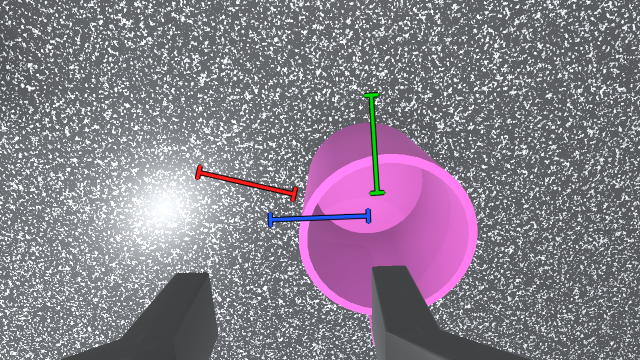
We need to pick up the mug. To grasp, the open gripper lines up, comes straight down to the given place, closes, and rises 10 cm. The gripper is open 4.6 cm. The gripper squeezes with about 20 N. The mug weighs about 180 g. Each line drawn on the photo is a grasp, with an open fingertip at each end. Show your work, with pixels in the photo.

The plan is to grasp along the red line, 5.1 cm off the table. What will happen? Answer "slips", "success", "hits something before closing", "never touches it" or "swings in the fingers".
Open fingertips: [198, 172] and [294, 194]
Way in: a finger hits the mug at [306, 203].
Answer: hits something before closing
